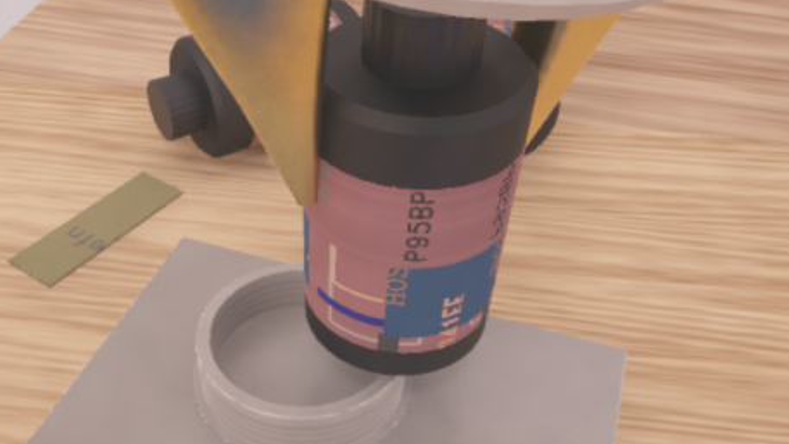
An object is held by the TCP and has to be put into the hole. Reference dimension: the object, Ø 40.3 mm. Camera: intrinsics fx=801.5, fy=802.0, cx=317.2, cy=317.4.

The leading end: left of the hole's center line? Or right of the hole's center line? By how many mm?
Right, 20 mm
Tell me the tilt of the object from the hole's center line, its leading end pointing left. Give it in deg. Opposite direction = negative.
-0.3
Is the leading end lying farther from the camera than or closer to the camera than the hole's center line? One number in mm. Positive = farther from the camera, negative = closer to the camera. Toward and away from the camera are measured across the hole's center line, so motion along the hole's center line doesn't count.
+3
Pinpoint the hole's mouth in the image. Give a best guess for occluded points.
(302, 332)
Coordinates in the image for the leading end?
(394, 312)
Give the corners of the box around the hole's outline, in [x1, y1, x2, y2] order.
[209, 270, 395, 406]
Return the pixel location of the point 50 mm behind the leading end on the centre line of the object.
(414, 117)
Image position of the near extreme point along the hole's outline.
(295, 406)
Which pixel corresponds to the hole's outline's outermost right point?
(395, 337)
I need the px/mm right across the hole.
4.4
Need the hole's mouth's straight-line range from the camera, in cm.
18.1 cm
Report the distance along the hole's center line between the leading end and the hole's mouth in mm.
5 mm
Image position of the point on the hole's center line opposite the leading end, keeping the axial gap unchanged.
(302, 318)
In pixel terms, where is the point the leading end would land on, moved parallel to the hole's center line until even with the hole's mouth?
(393, 326)
